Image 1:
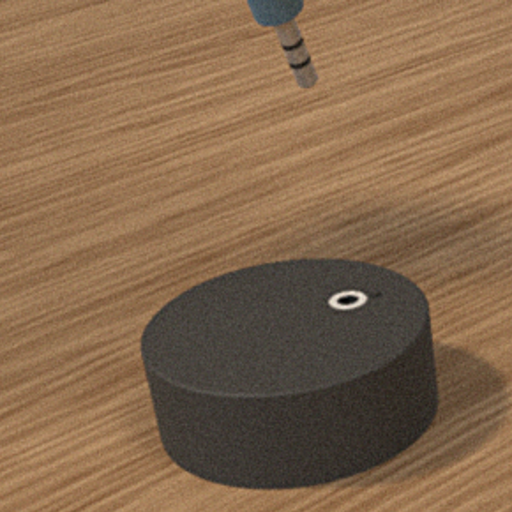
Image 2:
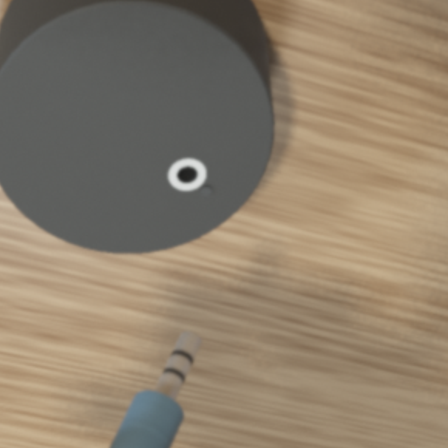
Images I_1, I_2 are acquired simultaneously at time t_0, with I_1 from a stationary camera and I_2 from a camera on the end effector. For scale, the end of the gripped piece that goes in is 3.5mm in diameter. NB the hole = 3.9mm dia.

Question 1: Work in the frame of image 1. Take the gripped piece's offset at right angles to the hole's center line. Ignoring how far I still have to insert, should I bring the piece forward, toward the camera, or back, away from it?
I should bring it forward.

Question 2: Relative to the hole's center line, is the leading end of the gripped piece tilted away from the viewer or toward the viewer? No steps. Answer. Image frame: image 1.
away

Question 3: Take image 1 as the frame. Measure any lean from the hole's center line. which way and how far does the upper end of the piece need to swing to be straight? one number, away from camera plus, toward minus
+18°

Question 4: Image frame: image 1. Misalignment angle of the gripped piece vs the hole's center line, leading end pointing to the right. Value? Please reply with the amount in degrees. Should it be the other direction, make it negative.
12

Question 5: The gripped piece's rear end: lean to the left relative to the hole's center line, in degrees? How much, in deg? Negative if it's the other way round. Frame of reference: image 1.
12

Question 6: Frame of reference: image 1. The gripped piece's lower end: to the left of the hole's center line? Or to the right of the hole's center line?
left

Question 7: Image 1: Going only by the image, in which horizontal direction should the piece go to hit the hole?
Rightward
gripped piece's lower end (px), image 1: [308, 83]
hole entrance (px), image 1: [347, 300]
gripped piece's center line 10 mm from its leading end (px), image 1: [287, 31]
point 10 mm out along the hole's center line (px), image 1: [340, 247]
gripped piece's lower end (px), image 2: [192, 337]
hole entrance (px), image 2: [187, 174]
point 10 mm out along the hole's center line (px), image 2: [188, 215]
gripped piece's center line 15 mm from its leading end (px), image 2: [156, 413]
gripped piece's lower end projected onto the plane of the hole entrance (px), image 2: [188, 165]
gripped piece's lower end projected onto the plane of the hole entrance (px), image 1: [339, 298]

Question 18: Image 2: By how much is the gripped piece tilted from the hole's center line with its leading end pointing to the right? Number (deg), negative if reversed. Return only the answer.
21
